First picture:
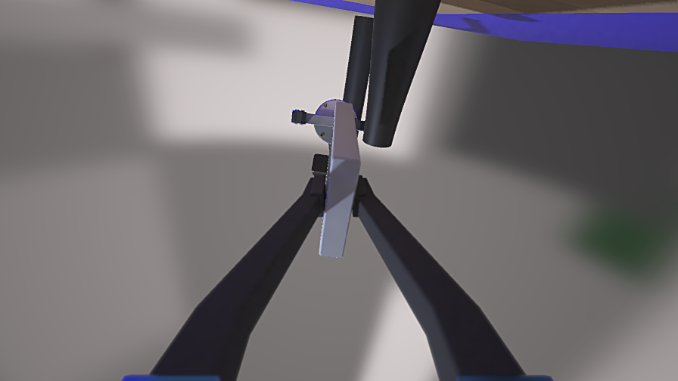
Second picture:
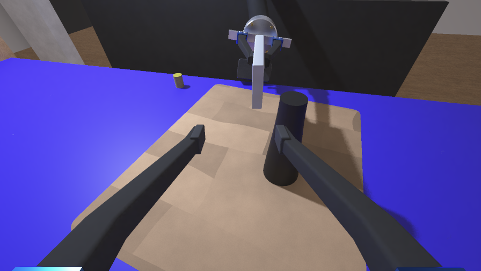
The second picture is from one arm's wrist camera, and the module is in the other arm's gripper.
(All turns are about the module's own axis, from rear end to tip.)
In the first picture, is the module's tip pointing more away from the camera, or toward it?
away

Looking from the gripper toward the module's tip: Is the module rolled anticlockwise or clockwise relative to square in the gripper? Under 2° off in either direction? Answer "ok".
clockwise
